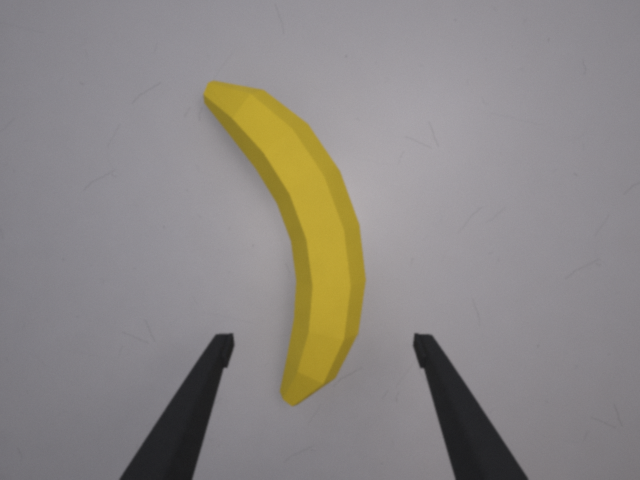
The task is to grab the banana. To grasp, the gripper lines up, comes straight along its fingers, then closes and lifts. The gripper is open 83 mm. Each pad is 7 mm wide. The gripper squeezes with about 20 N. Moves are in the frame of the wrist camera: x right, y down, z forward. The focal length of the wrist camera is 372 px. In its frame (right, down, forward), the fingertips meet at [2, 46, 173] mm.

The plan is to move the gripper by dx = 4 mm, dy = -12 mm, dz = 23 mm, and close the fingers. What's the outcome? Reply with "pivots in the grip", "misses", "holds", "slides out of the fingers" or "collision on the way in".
holds
